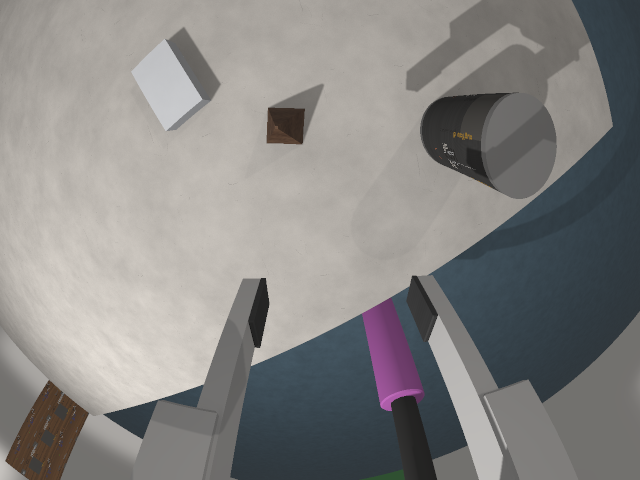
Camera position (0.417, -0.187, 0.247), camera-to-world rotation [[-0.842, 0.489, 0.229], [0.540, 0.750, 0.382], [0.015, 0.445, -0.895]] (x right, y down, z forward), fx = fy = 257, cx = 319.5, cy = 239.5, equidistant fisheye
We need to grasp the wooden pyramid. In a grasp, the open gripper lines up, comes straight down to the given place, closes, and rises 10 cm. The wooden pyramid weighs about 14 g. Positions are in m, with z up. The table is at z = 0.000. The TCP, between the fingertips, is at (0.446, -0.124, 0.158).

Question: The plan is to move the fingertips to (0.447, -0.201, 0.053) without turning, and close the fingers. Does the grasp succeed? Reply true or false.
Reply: true

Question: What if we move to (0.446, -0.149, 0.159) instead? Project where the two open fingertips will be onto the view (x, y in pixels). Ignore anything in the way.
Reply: (229, 248) and (386, 247)

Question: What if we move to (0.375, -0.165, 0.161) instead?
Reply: (365, 109) and (514, 133)

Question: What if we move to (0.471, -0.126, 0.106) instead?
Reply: (249, 254) and (347, 254)

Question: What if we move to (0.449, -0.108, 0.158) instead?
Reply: (282, 316) and (412, 311)
